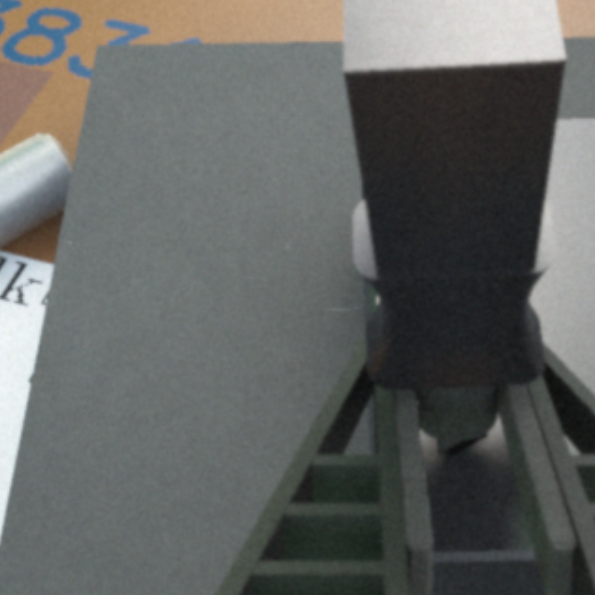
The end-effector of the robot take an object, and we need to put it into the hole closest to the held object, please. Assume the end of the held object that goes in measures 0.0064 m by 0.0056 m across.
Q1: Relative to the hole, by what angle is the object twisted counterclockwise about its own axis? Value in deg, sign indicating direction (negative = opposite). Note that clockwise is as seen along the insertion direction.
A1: -1
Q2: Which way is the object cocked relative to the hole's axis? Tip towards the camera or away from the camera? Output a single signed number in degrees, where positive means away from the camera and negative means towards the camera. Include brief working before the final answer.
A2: Tip at [455, 426]
50 mm back along its center line: [451, 119]
If it were straight, that would be at [494, 91]
The difference has a component of 30.1 px towards the camera
At about 8.47 px/mm, that's 30.1 / 8.47 = 3.6 mm
Its top leans asin(3.6 / 50) = 4° that way, so its tip points away from the camera
Final answer: 4
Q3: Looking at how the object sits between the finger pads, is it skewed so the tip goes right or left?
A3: Right
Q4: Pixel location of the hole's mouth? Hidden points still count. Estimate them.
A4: [454, 435]
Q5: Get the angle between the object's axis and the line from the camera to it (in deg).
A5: 28°
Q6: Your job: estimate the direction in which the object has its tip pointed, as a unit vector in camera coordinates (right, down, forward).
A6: [0.07, 0.66, 0.75]
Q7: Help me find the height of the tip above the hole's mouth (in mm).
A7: 1.7 mm
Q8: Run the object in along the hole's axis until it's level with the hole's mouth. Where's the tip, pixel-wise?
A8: [454, 434]
